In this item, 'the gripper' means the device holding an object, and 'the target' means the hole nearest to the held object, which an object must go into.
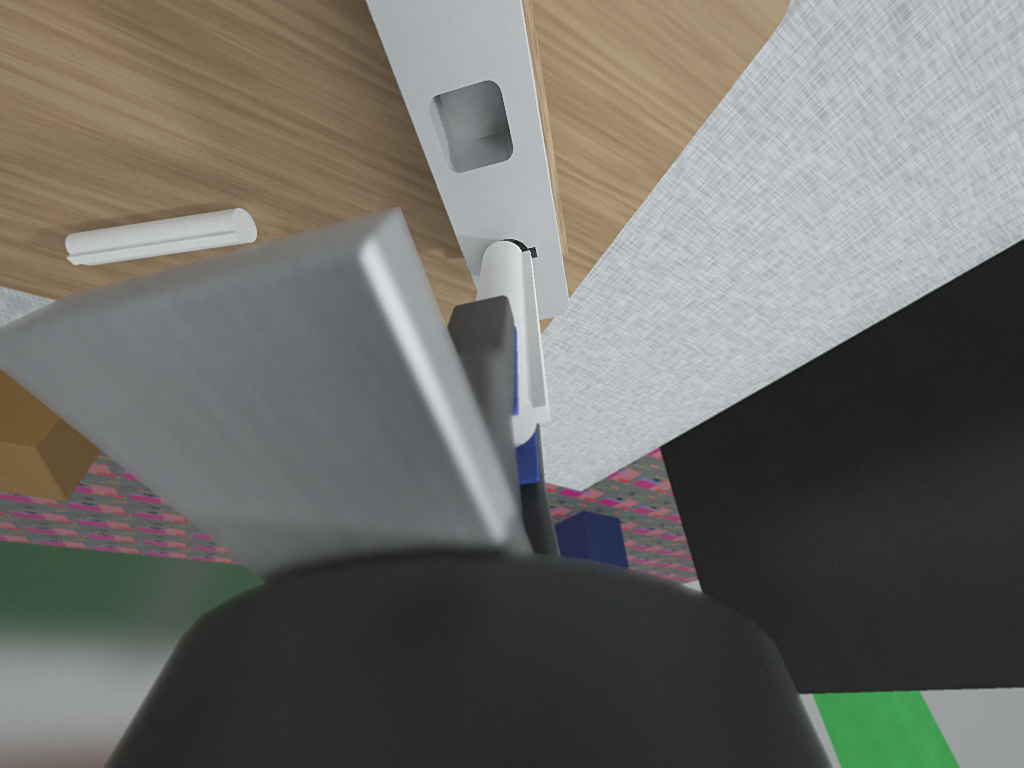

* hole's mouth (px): (508,258)
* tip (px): (503,262)
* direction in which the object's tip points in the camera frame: [0.00, -0.60, 0.80]
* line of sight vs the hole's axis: 34°
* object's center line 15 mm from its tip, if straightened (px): (504,284)
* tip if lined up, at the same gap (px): (508,261)
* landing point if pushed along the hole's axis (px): (503,258)

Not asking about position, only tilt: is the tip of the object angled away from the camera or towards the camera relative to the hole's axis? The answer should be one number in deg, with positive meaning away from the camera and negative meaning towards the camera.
14

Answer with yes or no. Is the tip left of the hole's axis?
yes

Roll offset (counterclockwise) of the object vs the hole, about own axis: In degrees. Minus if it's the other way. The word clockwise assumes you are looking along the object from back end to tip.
0

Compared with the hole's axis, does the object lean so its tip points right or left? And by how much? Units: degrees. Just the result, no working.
right, 1°
